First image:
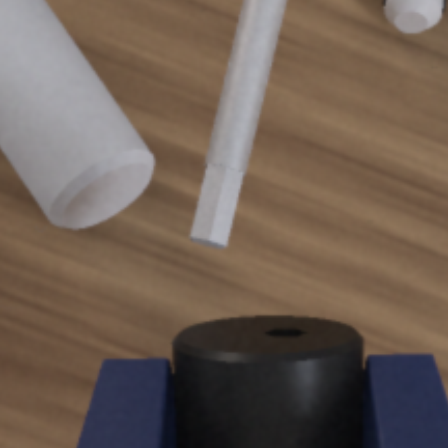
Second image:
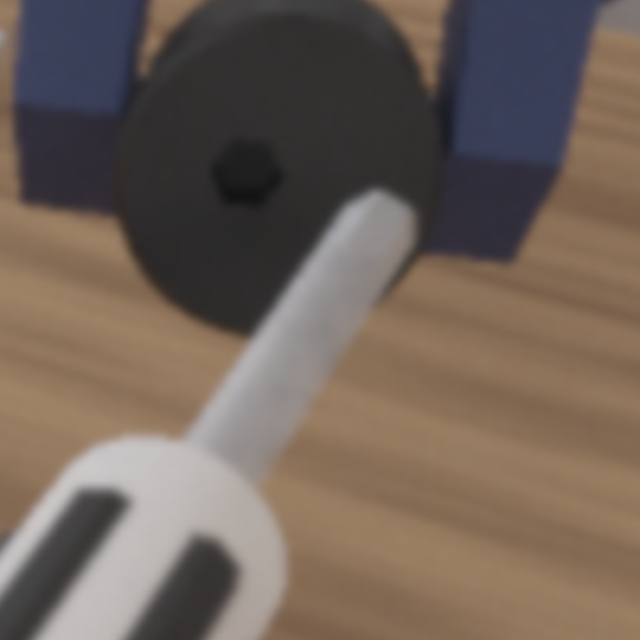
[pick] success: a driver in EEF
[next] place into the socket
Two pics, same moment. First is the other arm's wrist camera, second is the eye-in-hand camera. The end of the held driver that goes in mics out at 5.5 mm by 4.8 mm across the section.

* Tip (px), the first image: (207, 244)
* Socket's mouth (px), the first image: (285, 332)
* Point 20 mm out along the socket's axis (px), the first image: (284, 181)
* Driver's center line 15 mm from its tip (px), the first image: (233, 133)
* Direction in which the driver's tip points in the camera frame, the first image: [-0.23, 0.97, 0.02]
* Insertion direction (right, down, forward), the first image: [0.01, 0.97, 0.23]
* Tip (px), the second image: (380, 224)
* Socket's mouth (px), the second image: (246, 173)
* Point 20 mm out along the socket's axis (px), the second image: (240, 231)
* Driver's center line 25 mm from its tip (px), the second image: (281, 372)
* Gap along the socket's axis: 12 mm
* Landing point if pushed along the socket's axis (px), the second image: (376, 189)
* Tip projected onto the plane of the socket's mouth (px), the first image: (210, 334)
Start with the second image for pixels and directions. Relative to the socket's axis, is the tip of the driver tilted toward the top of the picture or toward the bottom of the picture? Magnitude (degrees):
Up, 11 degrees
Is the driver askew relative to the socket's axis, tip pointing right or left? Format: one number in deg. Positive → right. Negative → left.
15
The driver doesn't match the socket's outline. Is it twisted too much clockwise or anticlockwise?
clockwise
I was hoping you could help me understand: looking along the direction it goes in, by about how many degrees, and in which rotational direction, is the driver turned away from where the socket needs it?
22° clockwise
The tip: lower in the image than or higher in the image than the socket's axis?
Lower
